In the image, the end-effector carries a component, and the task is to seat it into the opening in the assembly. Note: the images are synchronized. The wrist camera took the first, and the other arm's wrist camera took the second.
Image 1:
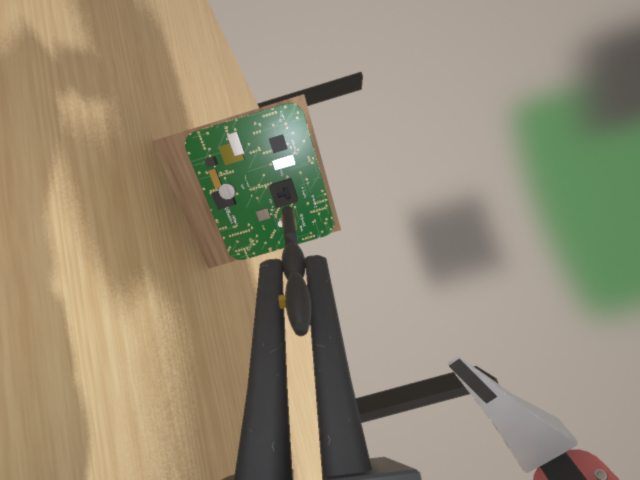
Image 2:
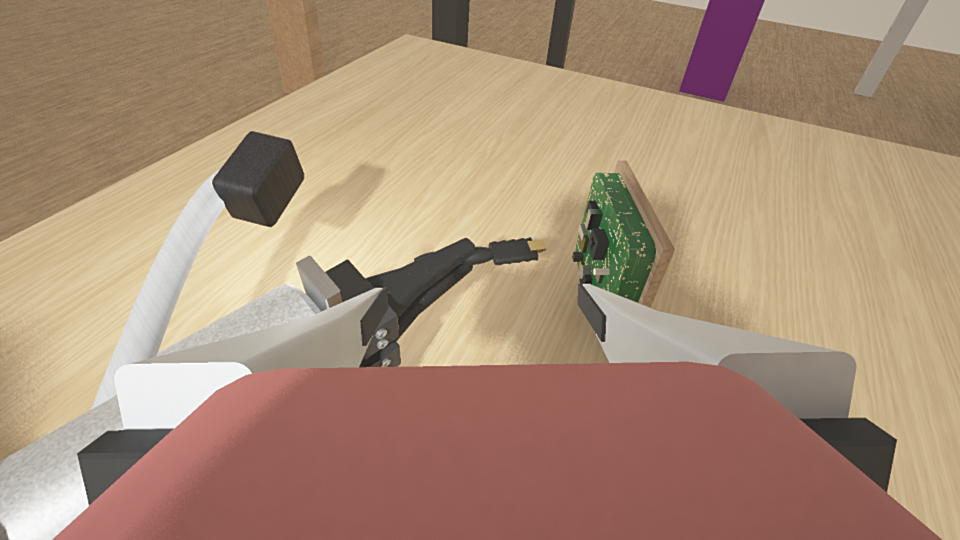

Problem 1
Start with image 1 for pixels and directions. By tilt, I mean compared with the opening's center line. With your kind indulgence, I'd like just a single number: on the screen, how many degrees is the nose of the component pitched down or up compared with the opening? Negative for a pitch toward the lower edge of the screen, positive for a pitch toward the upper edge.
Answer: +12.2°
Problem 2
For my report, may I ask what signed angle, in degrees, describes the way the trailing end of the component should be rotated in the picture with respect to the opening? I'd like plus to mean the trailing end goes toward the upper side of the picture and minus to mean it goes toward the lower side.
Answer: +12.2°
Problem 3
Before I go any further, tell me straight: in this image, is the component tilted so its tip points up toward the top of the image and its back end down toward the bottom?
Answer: Yes
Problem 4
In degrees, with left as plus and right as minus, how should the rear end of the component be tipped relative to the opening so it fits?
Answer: +4.9°
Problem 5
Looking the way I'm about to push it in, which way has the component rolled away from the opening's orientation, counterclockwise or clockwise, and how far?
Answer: Clockwise, 12.3°.
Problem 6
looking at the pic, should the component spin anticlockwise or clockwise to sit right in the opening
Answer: anticlockwise
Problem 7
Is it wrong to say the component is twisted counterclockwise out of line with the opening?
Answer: Yes
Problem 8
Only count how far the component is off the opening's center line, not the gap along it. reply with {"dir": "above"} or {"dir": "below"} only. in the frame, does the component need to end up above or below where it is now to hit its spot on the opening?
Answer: {"dir": "above"}
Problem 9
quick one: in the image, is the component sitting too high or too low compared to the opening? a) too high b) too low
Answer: b
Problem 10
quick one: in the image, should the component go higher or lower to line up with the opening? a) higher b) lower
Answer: a
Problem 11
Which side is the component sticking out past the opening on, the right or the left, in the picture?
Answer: right
